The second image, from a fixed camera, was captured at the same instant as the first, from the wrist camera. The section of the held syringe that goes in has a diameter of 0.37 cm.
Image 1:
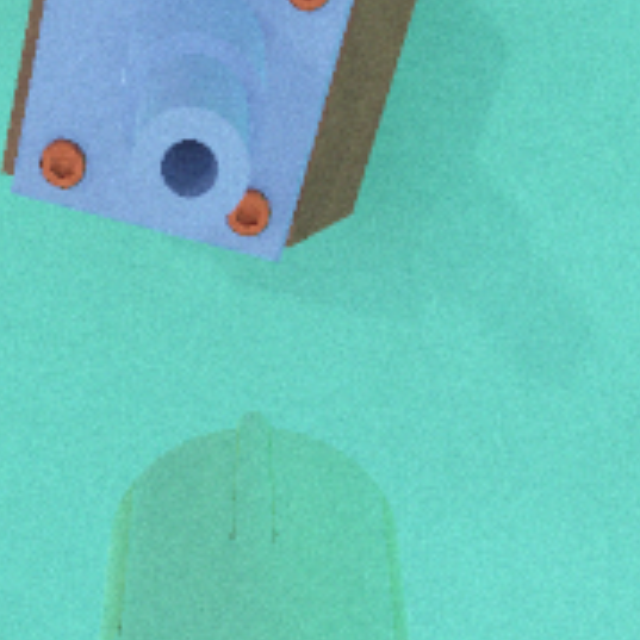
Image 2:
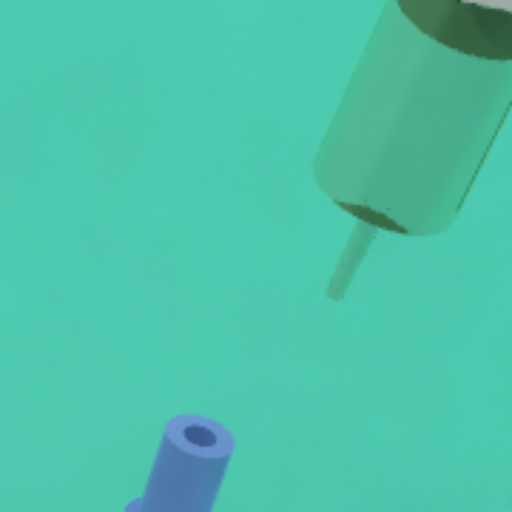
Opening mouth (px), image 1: x=189, y=169
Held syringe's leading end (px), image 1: x=253, y=425
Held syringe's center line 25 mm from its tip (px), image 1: x=254, y=586
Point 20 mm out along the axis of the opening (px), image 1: x=185, y=242
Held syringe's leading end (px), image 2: x=333, y=295
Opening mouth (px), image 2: x=200, y=436
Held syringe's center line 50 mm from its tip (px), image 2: x=460, y=29
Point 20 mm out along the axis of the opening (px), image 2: x=234, y=336
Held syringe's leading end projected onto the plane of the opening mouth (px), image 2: x=283, y=434
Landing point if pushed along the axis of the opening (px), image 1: x=251, y=306
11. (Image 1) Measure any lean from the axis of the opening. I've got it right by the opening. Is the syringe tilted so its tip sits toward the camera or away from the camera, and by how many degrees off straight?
Tip toward the camera, 5°
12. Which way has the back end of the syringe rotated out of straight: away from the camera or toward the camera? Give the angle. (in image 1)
Away from the camera, 5°
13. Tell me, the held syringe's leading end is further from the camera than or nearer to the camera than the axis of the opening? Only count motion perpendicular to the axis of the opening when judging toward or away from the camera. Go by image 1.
Further
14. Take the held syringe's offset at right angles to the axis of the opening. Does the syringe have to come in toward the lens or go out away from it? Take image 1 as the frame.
in
